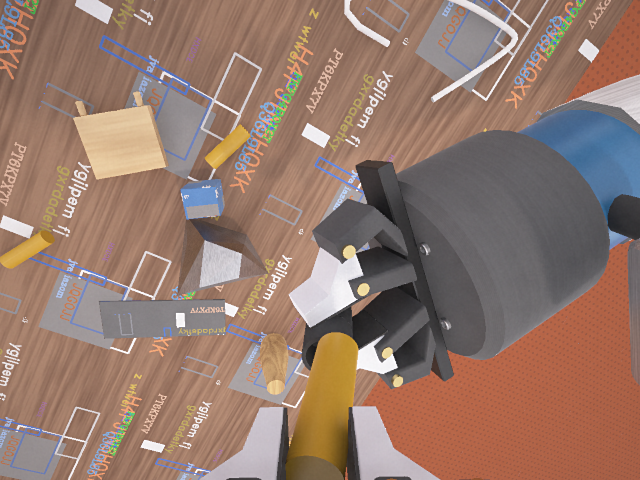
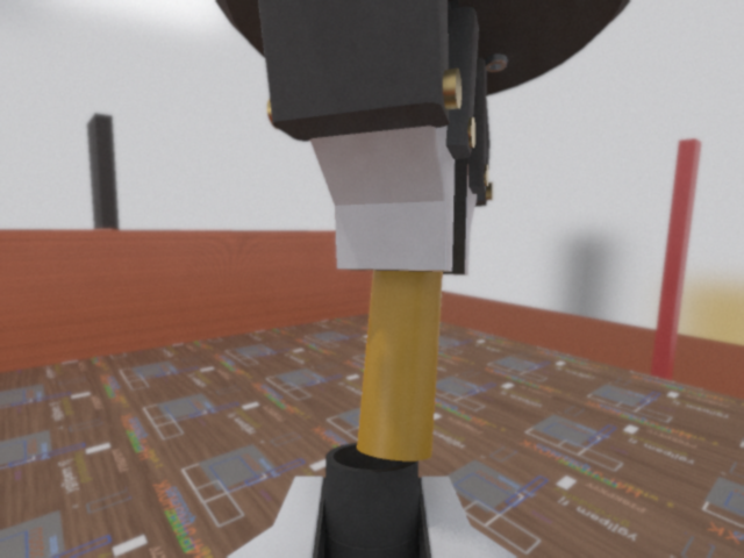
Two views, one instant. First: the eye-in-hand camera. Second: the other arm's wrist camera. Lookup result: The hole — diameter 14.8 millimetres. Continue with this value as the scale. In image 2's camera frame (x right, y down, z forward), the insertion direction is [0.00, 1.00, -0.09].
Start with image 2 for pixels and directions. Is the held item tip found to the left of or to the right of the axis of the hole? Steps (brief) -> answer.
Tip at [394, 450], hole at [372, 455]
Gap along the axis ≈ 2.4 mm
Pushed straight in, it lands at [394, 464]
Its miss has a component of 22.2 px to the right
Scale that way ≈ 5.44 px/mm
Offset = 22.2 / 5.44 = 4.1 mm
Answer: Right

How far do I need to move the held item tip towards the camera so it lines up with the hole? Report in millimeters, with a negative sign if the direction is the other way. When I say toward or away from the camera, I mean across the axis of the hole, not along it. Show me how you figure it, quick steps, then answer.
Image 2: tip at [394, 450], hole at [372, 455]
Image 1: tip at [337, 349], hole at [327, 357]
Let g be the gap along the axis, d the offset away from image 2's camera, and s the offset to the right in image 2
s ≈ 4.1 mm
In image 2 it looks 0.7 mm out along the axis: 0.95 g + 0.3 d - 0.01 s = 0.7
In image 1 it looks 3.2 mm across the axis (right is positive): -0.94 d - 0.35 s = 3.2
Solving: g = 2.3 mm, d = -4.9 mm
Answer: -4.9

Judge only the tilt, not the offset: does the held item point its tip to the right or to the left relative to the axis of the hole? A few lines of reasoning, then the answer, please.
Tip at [394, 450]
30 mm back along its center line: [406, 285]
If it were straight, that would be at [393, 283]
The difference has a component of 14.0 px to the right
At about 5.32 px/mm, that's 14.0 / 5.32 = 2.6 mm
Its rear end leans asin(2.6 / 30) = 5° that way, so its tip points to the left
Answer: Left

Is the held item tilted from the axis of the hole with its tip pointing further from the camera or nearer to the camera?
Nearer
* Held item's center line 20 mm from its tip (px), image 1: [328, 397]
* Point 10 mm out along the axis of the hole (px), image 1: [326, 380]
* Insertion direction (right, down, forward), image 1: [0.05, -0.41, 0.91]
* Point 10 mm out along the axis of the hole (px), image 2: [372, 401]
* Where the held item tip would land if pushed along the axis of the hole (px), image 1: [337, 344]

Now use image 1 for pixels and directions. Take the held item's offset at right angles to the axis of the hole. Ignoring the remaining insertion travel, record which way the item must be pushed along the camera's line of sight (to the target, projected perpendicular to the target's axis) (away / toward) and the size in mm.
Away, 5.5 mm
